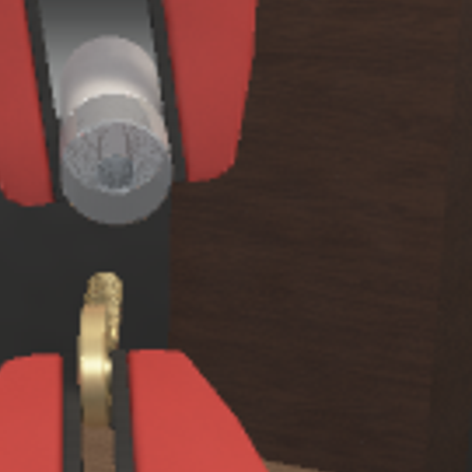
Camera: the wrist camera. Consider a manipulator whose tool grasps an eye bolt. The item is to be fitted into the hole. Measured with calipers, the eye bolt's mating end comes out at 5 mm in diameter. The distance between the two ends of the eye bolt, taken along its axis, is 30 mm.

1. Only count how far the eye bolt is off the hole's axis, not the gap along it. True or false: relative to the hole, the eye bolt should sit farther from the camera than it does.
False

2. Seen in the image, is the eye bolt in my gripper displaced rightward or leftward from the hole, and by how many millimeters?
Leftward, 2.6 mm

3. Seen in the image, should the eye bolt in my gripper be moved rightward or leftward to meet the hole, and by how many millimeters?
Rightward, 2.6 mm

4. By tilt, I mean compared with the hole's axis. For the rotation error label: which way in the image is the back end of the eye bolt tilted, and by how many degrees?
Left, 4°
